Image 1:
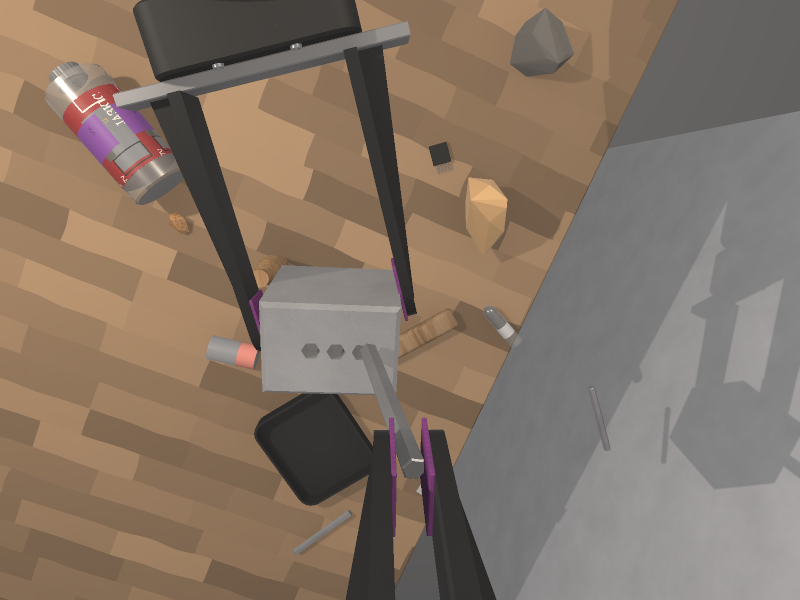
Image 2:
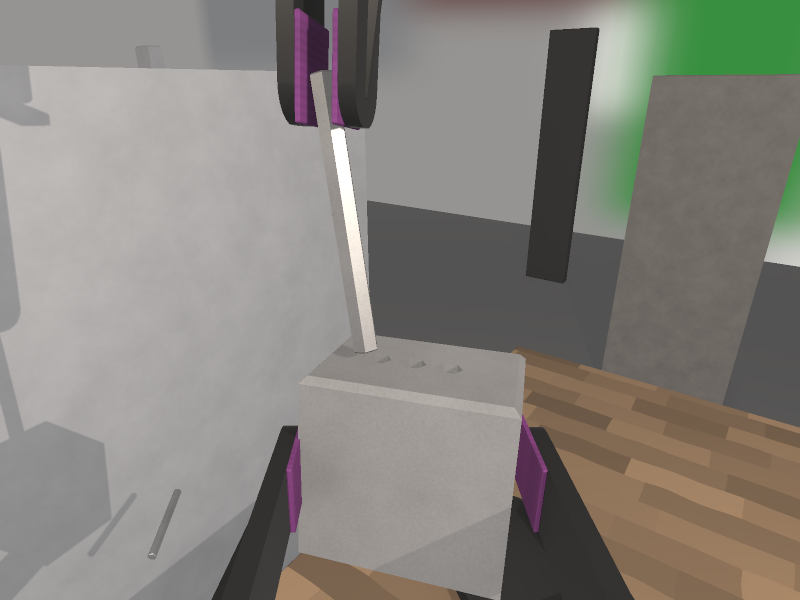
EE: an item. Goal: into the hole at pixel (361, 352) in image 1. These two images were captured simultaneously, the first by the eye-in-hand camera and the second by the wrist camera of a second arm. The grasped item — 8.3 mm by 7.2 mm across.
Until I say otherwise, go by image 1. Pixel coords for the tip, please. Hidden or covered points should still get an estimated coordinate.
[368, 350]
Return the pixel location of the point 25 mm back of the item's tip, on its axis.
[378, 377]
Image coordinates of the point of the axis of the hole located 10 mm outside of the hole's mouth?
[360, 362]
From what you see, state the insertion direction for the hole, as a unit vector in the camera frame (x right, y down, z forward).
[-0.04, -0.34, 0.94]
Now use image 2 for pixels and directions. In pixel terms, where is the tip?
[366, 350]
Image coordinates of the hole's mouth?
[378, 358]
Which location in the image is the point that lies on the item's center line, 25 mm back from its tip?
[353, 272]
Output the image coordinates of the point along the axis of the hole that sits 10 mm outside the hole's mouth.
[379, 328]
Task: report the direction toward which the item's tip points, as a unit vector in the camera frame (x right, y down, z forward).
[0.13, 0.97, 0.20]
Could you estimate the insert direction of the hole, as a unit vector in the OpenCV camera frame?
[-0.05, 0.96, 0.26]
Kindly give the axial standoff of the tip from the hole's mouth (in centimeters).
0.33
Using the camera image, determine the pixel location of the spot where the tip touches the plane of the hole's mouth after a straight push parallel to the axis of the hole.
[365, 359]
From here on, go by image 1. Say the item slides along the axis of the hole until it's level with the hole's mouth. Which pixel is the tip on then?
[368, 347]
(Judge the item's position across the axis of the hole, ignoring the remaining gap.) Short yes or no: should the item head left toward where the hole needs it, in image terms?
Yes
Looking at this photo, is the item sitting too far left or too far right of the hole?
It's sitting too far right.
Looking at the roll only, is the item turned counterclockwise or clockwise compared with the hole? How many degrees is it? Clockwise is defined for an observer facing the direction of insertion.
13° clockwise
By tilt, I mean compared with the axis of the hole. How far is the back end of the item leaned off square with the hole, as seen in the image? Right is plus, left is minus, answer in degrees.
11°
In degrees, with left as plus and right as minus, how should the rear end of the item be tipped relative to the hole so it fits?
+11°
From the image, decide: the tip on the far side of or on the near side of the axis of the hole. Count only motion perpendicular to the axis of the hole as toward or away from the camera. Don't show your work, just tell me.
Near side
